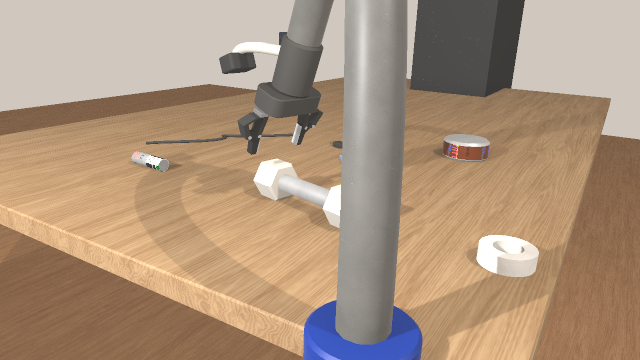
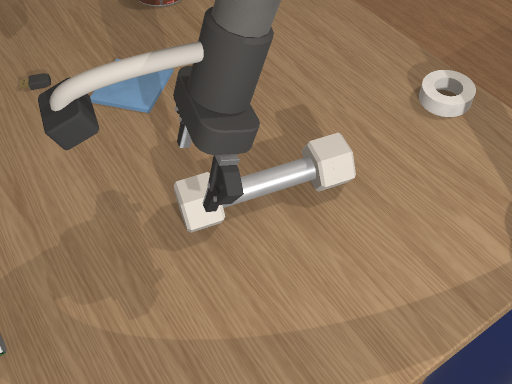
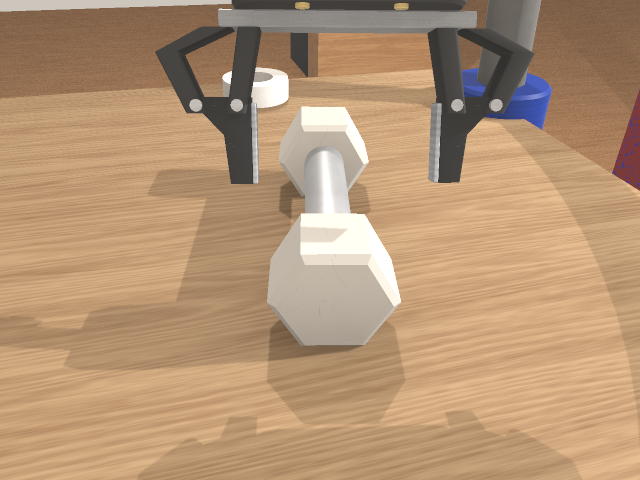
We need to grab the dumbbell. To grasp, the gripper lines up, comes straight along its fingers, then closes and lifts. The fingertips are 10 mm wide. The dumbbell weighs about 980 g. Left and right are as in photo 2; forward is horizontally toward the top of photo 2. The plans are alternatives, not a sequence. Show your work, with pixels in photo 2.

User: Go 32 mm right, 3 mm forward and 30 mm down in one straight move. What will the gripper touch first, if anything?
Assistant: Path of the gripper's tip: (195, 174) to (233, 191)
Height above the table: 71 mm to 41 mm
Nothing is in the way.
Answer: Nothing

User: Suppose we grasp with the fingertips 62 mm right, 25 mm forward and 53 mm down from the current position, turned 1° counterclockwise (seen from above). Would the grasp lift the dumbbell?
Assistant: Open fingertips: (252, 163) and (279, 212)
Their height above the table: 18 mm
Way in: clear.
The fingers overlap it by 21 mm from their tips.
Width at the pads: 24 mm
Once gripped, the pads press on it head-on.
Weight: about 980 g
Center of mass: (265, 182)
The pads can hold that.
Answer: Yes.

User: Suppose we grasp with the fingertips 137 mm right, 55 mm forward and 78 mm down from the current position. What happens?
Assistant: Open fingertips: (322, 155) and (351, 202)
Their height above the table: -7 mm
Way in: a finger hits the table at (325, 143).
Answer: A finger hits the table on the way in.
